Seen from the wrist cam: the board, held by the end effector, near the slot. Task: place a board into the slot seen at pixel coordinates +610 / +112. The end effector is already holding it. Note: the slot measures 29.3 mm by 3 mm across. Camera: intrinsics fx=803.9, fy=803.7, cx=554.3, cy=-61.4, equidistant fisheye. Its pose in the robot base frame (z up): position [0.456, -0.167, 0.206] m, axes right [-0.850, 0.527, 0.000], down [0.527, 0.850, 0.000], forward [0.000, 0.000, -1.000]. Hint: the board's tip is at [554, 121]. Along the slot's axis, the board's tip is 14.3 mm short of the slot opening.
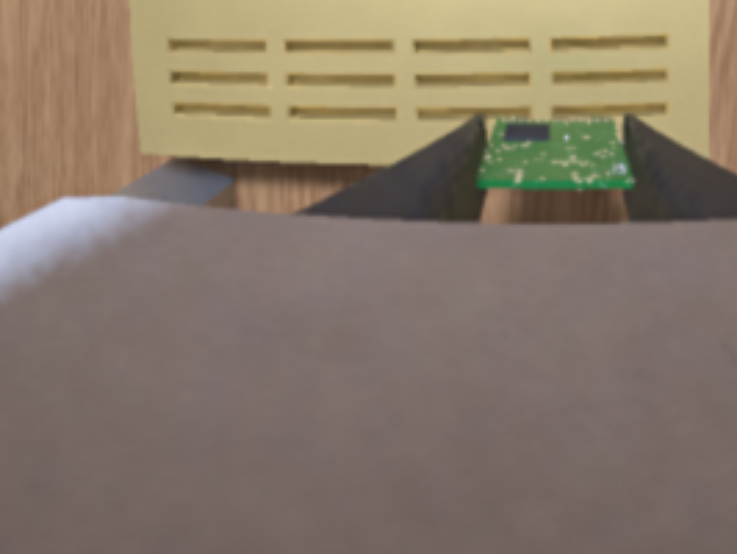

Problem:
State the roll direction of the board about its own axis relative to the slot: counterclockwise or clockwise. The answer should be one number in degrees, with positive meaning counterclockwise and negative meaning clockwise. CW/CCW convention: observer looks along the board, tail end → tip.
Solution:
-1
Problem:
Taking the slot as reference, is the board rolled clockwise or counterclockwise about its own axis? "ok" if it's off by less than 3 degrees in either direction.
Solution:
ok
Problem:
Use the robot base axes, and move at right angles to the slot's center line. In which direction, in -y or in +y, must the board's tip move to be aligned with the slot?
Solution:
+y
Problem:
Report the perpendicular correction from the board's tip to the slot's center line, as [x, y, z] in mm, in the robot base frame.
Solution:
[-11.7, 8.2, 0.0]
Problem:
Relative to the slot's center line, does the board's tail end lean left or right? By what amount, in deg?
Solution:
0 degrees
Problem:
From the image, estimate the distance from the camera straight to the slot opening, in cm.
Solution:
20.8 cm
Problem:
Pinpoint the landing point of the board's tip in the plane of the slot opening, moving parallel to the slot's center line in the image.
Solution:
[554, 109]
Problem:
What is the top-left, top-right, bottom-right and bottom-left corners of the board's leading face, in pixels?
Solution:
[496, 118], [613, 118], [613, 124], [496, 124]
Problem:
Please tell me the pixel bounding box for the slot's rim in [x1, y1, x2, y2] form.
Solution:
[553, 104, 667, 119]
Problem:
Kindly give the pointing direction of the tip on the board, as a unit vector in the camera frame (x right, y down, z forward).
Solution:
[0.00, 0.00, 1.00]
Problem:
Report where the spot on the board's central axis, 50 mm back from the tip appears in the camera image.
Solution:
[554, 184]
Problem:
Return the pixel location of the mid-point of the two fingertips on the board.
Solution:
[554, 154]
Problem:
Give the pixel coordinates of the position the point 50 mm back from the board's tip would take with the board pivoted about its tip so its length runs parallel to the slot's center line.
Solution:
[554, 184]
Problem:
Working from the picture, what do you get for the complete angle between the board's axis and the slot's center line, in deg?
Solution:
0 degrees
